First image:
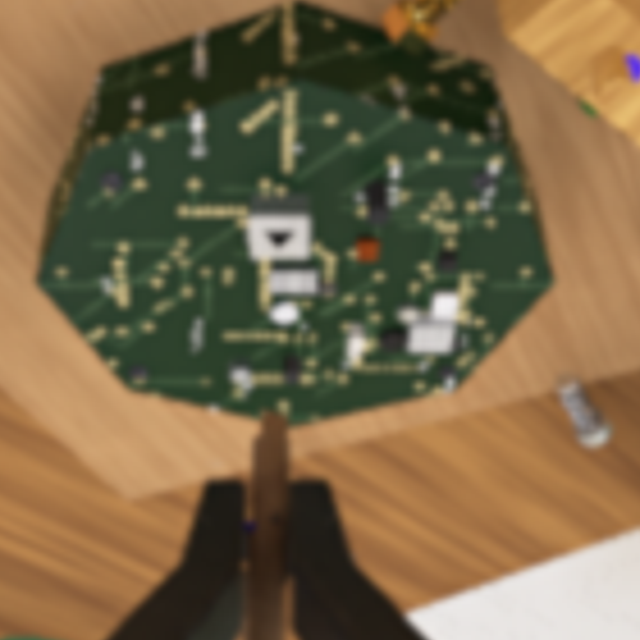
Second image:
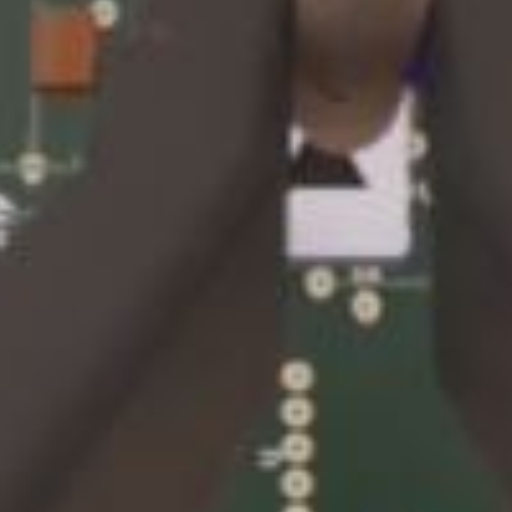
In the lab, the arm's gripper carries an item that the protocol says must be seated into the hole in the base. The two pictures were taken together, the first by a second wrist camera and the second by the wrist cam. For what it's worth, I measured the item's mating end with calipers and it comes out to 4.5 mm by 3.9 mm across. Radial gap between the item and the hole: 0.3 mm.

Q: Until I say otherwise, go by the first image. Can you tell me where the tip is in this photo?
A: (272,416)
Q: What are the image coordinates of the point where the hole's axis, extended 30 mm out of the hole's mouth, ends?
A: (280,366)
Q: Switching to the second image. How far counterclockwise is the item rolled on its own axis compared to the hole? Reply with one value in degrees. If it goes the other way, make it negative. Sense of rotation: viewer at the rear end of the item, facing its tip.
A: -20
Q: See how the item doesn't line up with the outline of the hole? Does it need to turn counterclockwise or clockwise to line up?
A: counterclockwise
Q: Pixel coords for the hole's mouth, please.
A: (322,160)
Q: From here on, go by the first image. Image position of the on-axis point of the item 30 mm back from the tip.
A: (265,590)
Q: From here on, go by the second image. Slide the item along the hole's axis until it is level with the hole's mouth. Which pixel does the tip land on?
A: (345,232)
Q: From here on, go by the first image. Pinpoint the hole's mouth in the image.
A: (279,238)
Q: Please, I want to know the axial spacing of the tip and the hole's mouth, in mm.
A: 43 mm
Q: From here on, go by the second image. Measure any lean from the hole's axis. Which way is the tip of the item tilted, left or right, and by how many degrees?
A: Left, 2 degrees
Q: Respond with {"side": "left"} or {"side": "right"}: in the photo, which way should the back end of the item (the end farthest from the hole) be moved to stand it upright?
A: {"side": "left"}
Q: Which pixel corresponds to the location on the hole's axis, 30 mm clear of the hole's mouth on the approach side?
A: (317,72)
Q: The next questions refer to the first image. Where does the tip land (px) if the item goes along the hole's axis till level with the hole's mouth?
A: (271,221)
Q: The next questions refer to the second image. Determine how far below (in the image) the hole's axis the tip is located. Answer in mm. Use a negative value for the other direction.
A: 4
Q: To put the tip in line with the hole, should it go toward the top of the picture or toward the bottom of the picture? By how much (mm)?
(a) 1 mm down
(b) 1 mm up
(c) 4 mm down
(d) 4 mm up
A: d
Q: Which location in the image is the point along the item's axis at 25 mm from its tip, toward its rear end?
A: (359,11)
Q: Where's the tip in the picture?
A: (342,109)
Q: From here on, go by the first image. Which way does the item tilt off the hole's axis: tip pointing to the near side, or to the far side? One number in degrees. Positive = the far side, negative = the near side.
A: 0
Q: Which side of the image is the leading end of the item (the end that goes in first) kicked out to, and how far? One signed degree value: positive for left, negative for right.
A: -2°
